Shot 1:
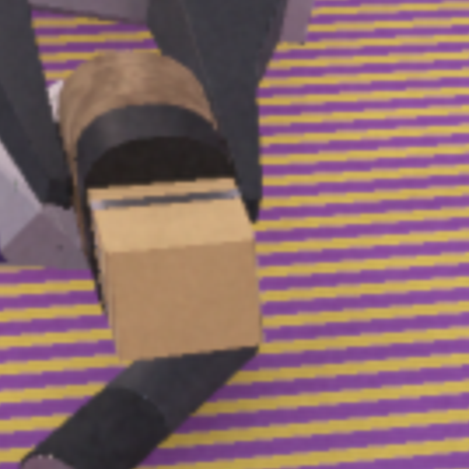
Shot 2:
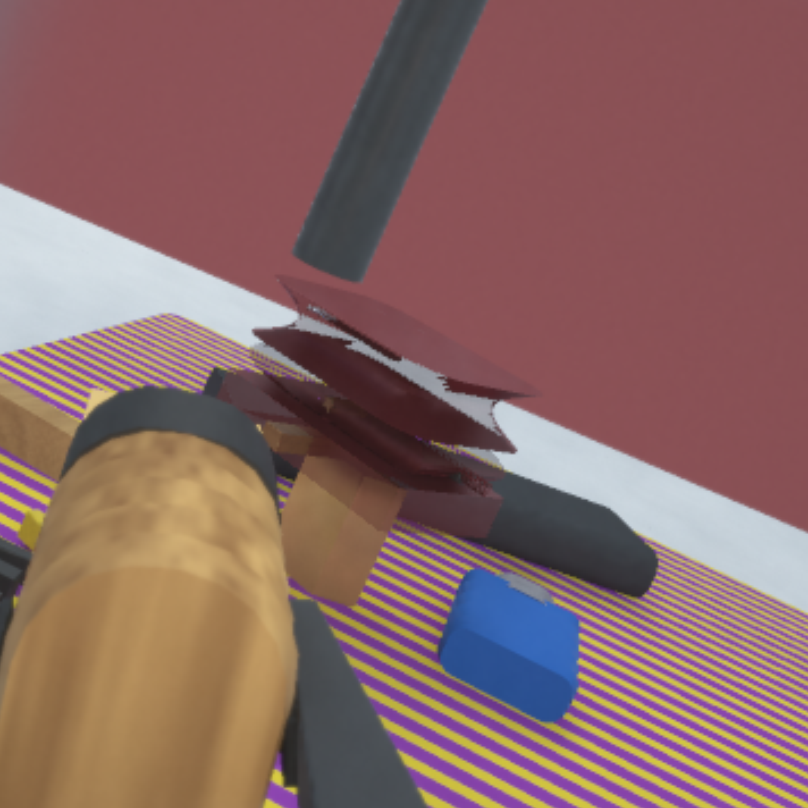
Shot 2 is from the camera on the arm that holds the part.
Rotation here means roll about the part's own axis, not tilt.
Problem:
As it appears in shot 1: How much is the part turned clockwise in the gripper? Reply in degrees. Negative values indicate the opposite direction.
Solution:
-13
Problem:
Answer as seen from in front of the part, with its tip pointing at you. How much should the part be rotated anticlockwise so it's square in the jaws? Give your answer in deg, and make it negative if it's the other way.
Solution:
-13
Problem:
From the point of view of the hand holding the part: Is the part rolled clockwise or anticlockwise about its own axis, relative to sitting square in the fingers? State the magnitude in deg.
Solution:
13° clockwise
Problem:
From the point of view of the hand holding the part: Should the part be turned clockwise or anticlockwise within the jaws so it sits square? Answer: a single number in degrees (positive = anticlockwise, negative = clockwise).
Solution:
+13
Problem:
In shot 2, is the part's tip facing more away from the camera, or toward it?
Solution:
away
